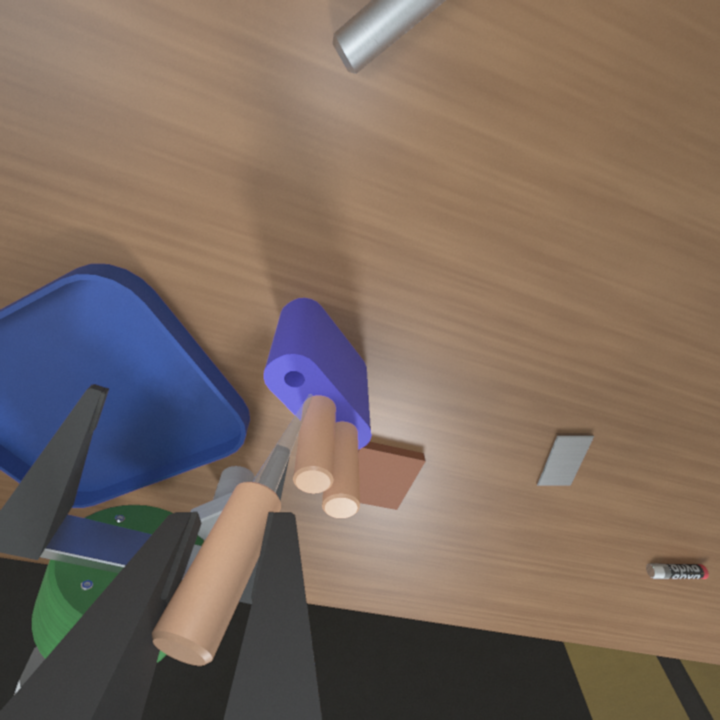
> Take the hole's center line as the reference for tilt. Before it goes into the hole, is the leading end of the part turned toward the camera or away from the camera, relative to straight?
toward
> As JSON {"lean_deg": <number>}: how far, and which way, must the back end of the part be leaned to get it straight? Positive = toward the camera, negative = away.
{"lean_deg": 5}
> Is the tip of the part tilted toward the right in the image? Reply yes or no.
yes
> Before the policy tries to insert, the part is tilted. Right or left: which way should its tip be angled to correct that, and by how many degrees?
Left, 14 degrees
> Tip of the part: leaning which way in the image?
Right
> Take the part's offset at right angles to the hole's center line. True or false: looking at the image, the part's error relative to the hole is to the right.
True
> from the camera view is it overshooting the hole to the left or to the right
to the right
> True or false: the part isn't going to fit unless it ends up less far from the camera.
False
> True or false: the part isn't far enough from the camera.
True
